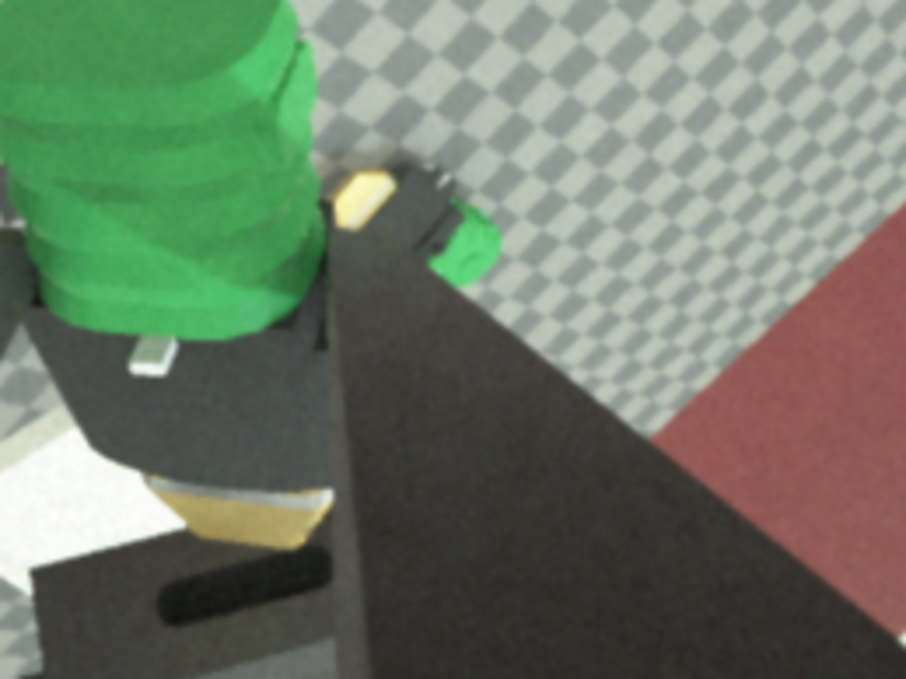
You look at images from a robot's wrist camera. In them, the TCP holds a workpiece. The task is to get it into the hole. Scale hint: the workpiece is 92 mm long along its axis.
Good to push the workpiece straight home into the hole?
No. Tilt the workpiece's back end 5° right and 13° closer to the camera, pivoting on its leading end. Turn it 28° counterclockwise, as seen from its back end. Move the workpiece 0.9 mm left and 2.6 mm closer to the camera. Then slide it straight in.
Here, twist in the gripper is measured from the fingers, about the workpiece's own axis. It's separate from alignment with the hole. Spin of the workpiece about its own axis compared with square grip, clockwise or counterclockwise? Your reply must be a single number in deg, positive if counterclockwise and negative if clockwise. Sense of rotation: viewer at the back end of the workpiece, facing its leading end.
-13
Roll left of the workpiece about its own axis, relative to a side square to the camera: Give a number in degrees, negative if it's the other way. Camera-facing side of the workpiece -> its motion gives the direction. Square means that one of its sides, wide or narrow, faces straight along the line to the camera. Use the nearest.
26
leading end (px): (248, 530)
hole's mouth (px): (247, 584)
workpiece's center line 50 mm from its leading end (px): (193, 296)
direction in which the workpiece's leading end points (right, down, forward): [0.09, 0.77, 0.63]
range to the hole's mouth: 20.9 cm
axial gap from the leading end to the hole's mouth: 15.1 mm
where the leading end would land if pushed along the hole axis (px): (251, 568)
